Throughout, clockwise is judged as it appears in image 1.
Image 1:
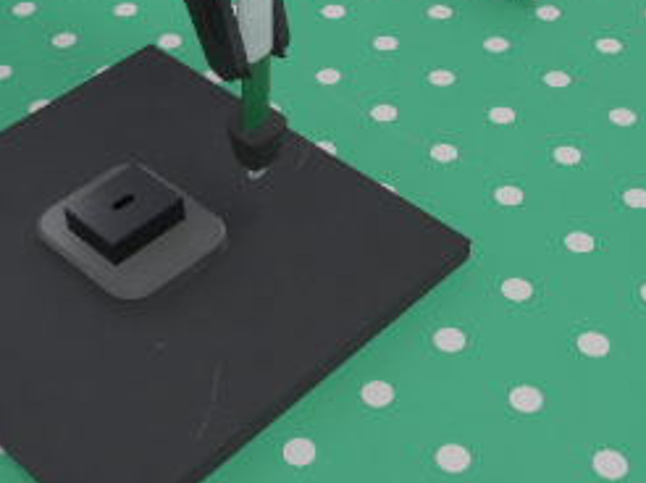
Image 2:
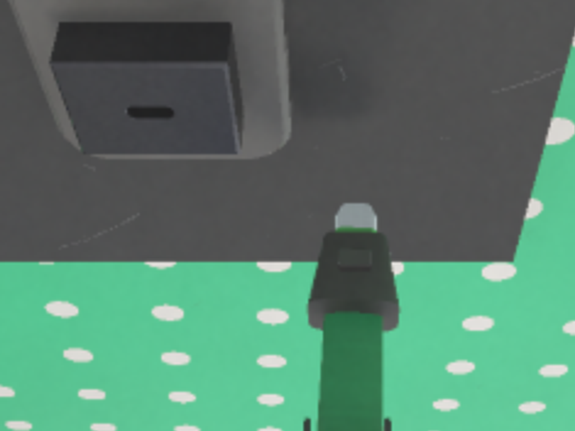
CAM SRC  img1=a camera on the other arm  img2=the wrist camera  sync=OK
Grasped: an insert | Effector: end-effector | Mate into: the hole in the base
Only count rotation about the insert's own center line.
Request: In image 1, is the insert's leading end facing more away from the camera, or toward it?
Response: Away
